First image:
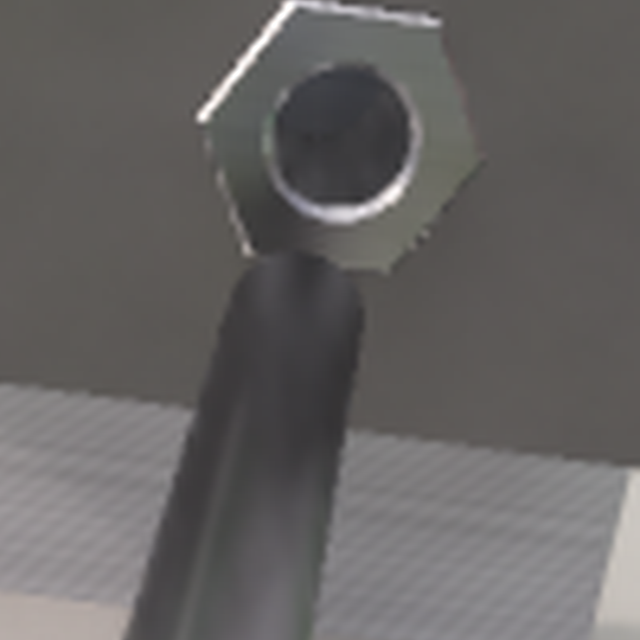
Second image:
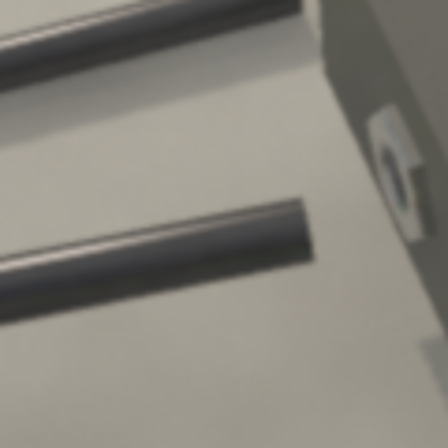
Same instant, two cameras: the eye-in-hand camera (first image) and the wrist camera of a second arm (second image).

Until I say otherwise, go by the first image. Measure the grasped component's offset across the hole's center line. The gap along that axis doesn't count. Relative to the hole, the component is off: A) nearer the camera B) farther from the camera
B
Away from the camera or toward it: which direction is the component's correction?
Toward the camera.
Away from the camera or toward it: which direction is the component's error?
Away from the camera.
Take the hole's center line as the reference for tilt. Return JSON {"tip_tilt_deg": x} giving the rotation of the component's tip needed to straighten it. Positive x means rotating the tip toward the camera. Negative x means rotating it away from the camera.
{"tip_tilt_deg": 3.4}
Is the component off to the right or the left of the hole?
It's off to the left.
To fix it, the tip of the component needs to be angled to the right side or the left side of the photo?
It needs to be angled to the left side.
